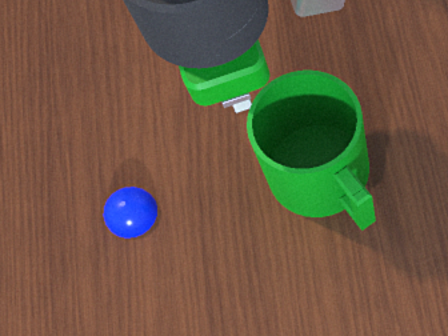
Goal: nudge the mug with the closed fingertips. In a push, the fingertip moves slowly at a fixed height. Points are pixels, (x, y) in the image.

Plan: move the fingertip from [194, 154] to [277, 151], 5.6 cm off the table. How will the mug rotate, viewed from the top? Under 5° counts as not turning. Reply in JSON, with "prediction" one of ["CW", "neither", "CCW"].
{"prediction": "neither"}
